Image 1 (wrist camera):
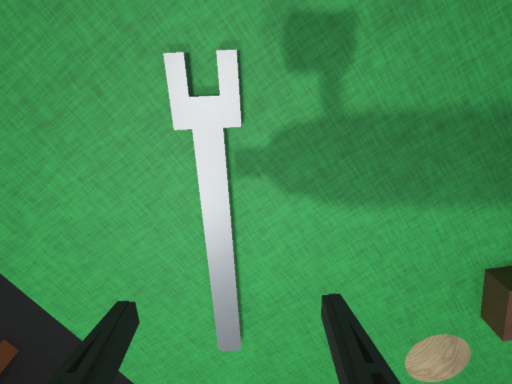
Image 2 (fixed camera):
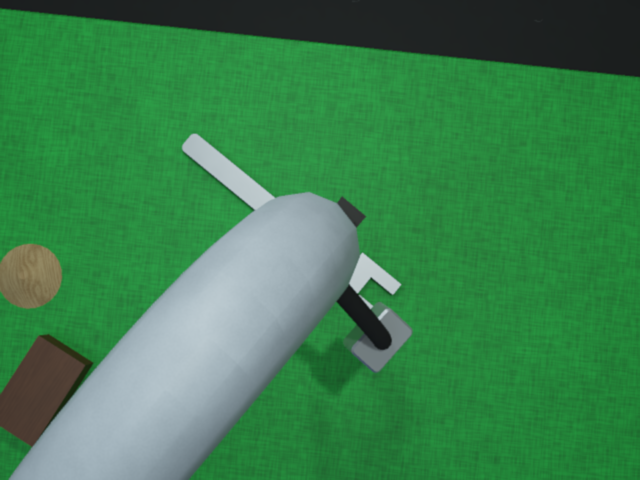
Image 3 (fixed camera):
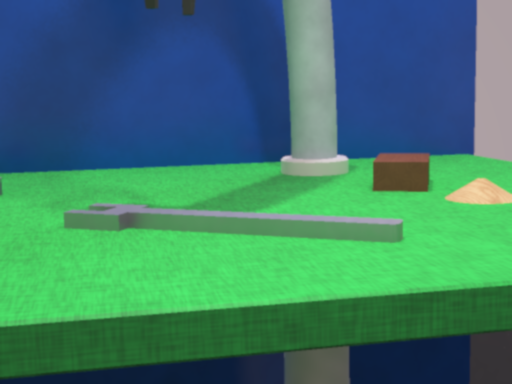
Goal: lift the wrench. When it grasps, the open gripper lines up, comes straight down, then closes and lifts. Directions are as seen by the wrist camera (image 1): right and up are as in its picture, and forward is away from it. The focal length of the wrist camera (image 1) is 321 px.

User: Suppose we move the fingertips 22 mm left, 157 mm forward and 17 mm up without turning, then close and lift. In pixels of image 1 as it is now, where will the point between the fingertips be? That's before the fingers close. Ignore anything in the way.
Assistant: (217, 215)

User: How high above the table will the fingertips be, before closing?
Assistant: 24 mm

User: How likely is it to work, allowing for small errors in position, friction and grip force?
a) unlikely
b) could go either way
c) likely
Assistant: a

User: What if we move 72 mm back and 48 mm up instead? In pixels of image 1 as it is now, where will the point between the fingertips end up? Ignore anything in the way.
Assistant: (160, 50)

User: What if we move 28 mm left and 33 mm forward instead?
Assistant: (167, 279)

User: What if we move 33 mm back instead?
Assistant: (216, 364)

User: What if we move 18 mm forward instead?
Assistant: (233, 290)
